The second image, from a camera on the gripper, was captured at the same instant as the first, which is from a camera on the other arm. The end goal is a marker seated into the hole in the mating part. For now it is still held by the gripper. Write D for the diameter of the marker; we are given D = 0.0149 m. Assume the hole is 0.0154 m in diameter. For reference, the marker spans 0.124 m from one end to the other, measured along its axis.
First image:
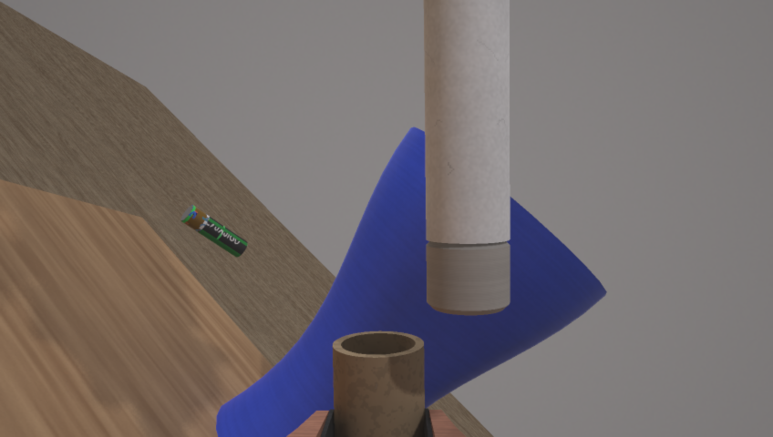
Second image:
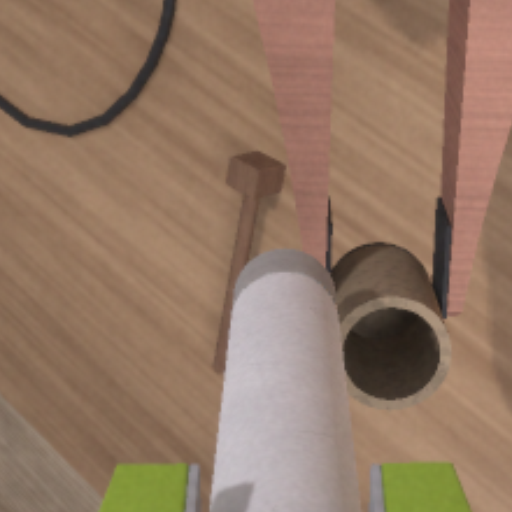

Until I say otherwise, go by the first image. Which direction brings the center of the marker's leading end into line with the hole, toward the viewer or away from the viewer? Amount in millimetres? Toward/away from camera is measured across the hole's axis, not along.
Away, 12.2 mm

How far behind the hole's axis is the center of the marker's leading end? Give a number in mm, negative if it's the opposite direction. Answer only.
-12.2

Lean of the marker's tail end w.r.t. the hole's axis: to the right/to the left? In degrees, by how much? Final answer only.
0°
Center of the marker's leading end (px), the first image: [467, 306]
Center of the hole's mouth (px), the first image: [378, 343]
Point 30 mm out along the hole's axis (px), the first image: [375, 197]
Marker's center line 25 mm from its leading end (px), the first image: [467, 169]
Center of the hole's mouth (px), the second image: [391, 354]
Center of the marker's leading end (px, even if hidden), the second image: [284, 295]
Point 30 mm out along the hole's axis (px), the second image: [408, 434]
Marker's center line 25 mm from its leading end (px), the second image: [284, 357]
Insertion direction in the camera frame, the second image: [-0.01, -0.23, 0.97]
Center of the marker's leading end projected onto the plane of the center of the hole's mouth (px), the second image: [284, 273]
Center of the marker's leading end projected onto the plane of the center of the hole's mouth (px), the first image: [468, 362]

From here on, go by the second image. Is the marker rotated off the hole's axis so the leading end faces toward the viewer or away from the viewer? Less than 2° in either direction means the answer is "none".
none
